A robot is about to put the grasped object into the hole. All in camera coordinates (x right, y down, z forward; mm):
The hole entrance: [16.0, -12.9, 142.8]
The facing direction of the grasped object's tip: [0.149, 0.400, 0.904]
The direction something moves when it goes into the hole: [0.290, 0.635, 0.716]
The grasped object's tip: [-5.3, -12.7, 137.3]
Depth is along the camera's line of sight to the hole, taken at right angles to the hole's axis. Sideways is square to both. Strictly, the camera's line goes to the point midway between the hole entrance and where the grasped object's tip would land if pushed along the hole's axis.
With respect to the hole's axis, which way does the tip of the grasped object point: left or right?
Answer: left
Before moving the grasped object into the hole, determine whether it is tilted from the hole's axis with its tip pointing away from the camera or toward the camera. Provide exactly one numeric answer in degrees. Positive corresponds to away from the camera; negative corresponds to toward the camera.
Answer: 19
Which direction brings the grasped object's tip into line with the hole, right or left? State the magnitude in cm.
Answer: right, 2.0 cm
